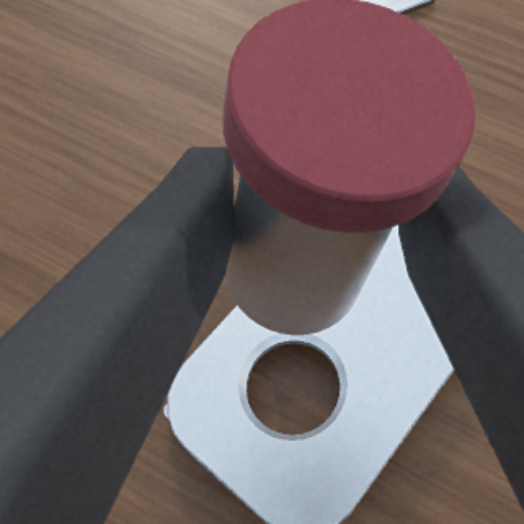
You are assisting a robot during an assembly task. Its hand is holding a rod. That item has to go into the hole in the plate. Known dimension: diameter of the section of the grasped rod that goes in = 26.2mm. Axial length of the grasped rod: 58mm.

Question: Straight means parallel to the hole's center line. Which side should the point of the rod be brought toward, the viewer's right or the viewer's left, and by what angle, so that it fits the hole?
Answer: The viewer's right, 10°
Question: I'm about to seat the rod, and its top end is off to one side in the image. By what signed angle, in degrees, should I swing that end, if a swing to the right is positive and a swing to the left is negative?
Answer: -10°
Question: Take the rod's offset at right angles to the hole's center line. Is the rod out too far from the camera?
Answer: No
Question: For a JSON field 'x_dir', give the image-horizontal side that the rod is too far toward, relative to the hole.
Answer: right
